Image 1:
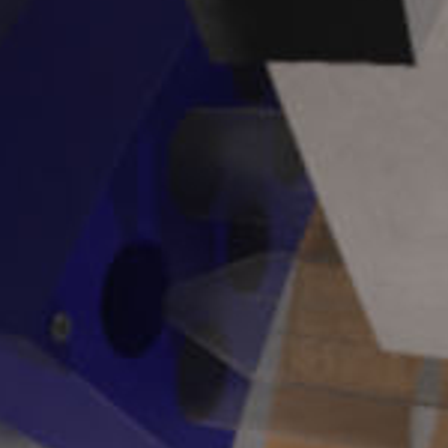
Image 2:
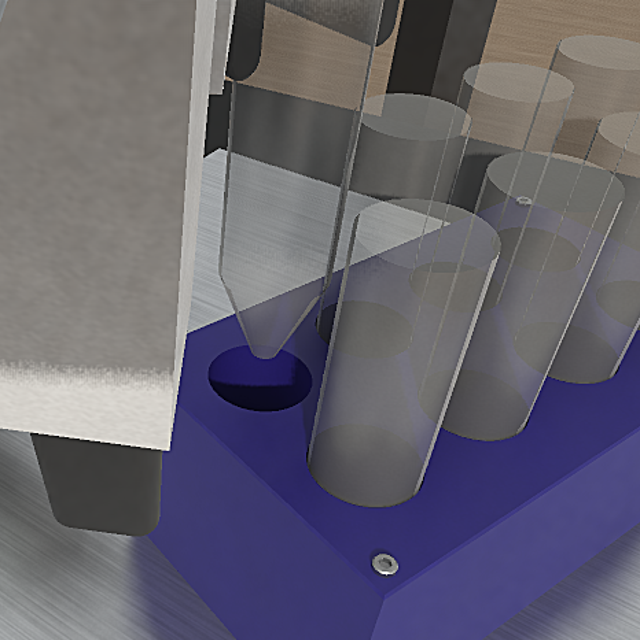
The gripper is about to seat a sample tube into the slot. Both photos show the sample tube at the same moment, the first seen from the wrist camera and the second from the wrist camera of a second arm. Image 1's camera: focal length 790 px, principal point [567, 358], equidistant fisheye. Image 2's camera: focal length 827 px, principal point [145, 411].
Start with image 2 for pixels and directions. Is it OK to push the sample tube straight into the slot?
Yes. It's lined up and straight, so guide it straight in.
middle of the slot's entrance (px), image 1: [137, 298]
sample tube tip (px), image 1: [169, 303]
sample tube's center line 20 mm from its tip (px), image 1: [248, 313]
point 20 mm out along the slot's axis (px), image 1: [211, 307]
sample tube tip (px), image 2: [264, 350]
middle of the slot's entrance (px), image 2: [259, 376]
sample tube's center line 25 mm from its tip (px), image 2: [275, 267]
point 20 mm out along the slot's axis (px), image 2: [267, 314]
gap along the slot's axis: 8.9 mm
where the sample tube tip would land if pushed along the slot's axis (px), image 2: [260, 377]
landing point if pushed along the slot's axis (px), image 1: [137, 299]
